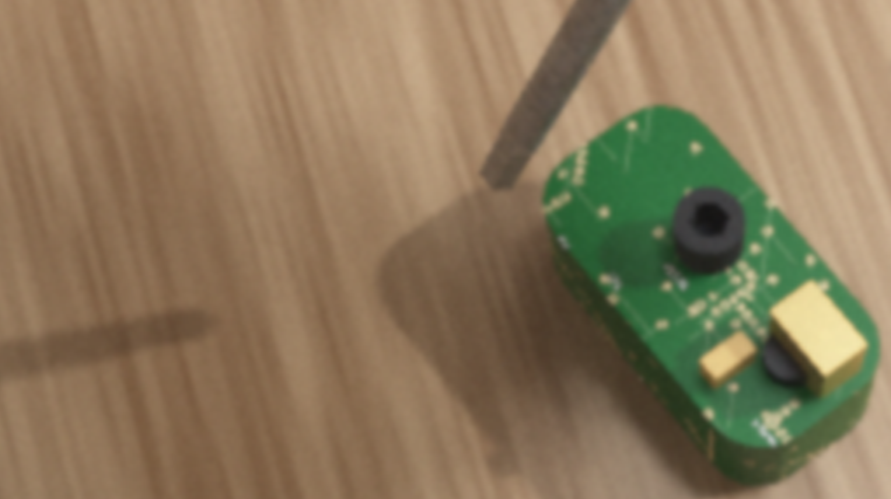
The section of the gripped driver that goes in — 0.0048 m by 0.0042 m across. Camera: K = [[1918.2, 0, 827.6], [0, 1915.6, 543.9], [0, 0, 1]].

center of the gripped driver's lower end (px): (498,173)
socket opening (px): (709,219)
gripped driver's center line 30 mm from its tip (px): (571,52)
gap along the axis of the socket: 6.2 mm
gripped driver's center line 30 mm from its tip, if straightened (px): (468,42)
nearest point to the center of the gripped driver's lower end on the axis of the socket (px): (709,197)
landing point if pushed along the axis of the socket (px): (503,196)
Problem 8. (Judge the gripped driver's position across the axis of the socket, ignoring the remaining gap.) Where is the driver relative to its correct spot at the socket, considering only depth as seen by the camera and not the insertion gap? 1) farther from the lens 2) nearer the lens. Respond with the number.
1
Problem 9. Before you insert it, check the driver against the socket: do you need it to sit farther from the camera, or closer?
Closer
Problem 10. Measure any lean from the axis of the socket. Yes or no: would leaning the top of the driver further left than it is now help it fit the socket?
yes
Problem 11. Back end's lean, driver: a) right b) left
a
